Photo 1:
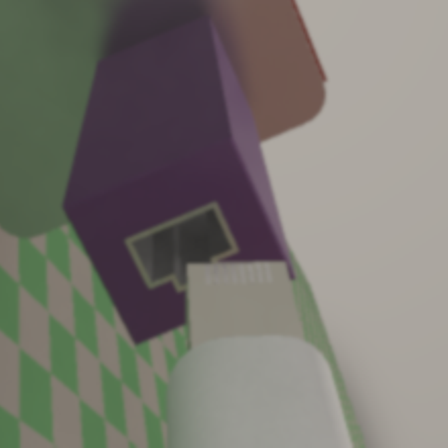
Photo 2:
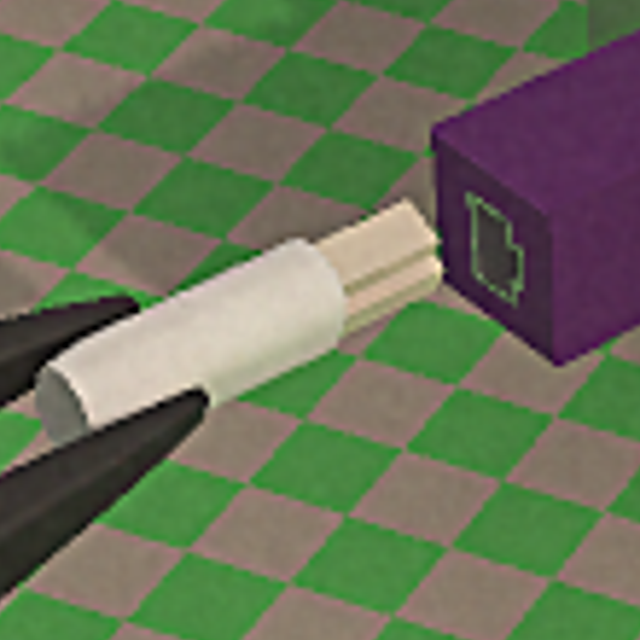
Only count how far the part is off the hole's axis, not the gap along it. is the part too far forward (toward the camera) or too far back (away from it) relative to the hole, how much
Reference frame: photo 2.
too far forward, 5 mm
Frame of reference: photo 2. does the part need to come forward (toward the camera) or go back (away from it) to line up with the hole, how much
back, 5 mm
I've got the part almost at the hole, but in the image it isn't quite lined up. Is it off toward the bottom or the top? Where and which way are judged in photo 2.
top
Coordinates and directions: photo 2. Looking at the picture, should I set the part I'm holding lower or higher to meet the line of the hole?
lower
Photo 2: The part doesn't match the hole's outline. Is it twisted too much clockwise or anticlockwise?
clockwise
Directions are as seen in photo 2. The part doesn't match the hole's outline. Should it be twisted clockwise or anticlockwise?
anticlockwise
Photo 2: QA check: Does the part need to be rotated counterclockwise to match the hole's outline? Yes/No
Yes
